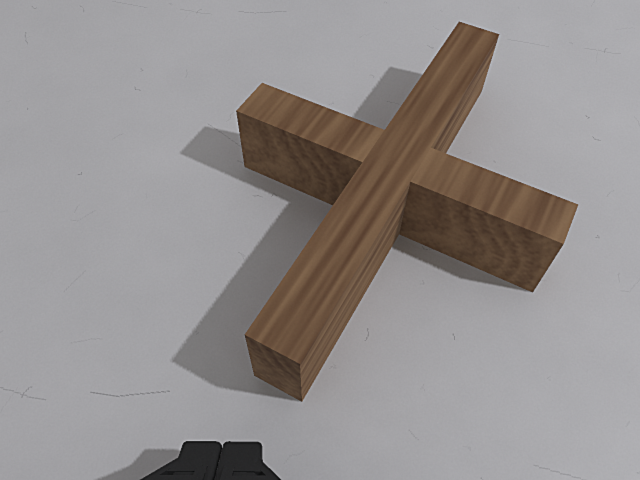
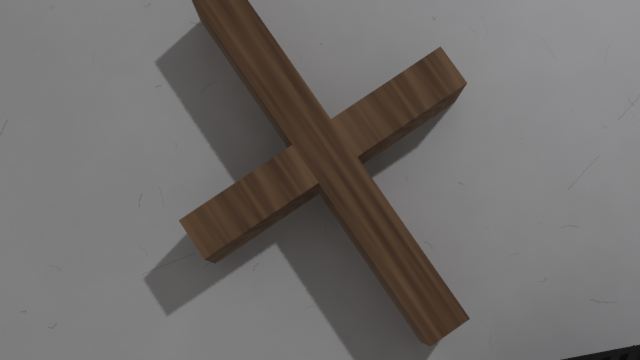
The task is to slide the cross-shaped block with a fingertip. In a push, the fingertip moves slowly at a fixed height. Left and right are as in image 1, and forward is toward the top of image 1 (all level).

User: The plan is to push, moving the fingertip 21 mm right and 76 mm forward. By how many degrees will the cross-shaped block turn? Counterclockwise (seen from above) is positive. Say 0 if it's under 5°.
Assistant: -10

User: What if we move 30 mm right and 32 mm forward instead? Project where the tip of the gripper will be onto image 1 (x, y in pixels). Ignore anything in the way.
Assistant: (337, 348)

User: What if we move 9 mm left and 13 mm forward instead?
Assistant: (194, 413)
